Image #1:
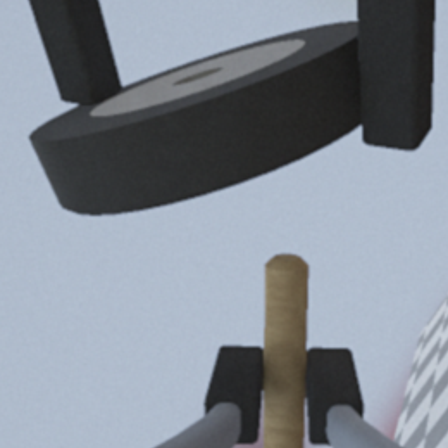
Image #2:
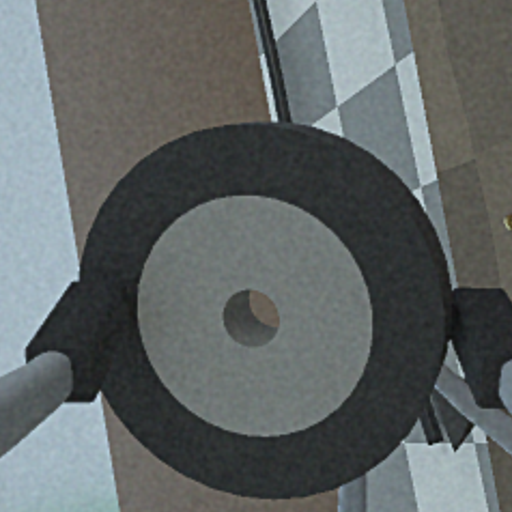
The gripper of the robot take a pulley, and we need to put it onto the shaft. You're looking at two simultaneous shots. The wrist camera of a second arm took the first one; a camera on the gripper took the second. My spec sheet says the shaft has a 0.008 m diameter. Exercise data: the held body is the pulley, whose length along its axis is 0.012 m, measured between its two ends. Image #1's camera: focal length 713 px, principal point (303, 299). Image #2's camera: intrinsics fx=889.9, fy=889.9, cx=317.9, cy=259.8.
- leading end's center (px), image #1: (221, 145)
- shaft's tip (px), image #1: (286, 257)
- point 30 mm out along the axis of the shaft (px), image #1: (289, 81)
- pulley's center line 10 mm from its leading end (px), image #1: (201, 88)
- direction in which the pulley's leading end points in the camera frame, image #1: [0.28, 0.86, 0.42]
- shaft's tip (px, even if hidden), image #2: (343, 283)
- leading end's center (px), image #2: (275, 300)
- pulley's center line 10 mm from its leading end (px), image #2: (255, 315)
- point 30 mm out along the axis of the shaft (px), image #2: (342, 273)
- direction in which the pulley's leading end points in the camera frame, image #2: [0.25, -0.18, 0.95]
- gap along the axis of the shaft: 19.1 mm
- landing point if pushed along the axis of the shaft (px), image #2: (283, 303)
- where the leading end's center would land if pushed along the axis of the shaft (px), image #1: (223, 253)
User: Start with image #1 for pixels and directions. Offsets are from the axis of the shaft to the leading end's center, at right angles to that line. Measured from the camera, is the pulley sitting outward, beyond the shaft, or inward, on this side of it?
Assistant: Outward
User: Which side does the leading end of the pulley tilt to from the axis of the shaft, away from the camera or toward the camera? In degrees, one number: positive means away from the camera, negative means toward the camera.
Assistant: 7
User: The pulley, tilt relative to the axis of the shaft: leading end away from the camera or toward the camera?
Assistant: away
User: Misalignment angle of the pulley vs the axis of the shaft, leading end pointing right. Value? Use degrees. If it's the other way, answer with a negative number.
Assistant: 18
